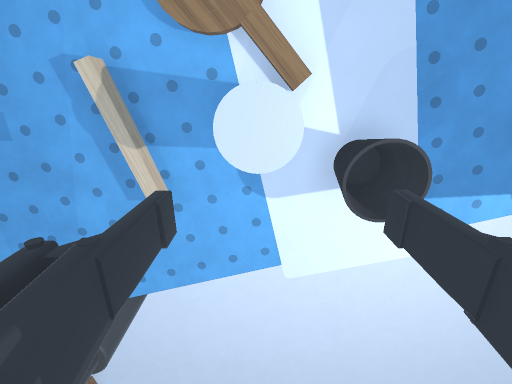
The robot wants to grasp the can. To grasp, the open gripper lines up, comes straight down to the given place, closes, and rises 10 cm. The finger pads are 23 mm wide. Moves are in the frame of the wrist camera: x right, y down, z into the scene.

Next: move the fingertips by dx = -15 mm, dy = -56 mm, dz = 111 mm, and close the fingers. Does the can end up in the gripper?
Yes
